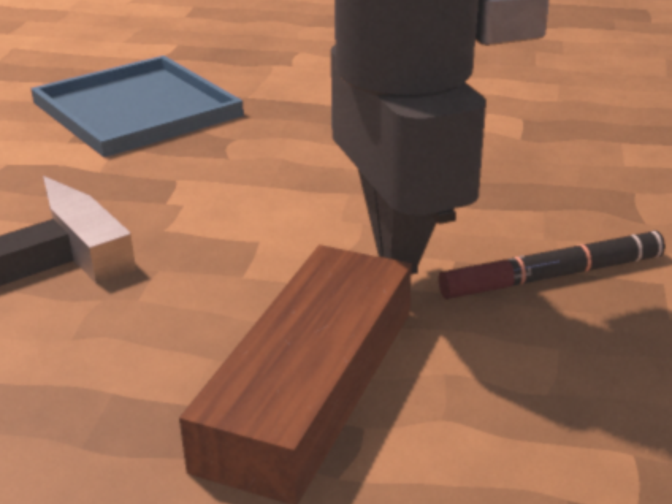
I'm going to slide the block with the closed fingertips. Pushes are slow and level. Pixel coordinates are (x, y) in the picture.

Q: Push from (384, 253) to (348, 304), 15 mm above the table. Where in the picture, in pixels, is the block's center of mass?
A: (309, 359)

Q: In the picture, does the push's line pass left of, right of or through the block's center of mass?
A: Through it

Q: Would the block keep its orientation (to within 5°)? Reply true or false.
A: true
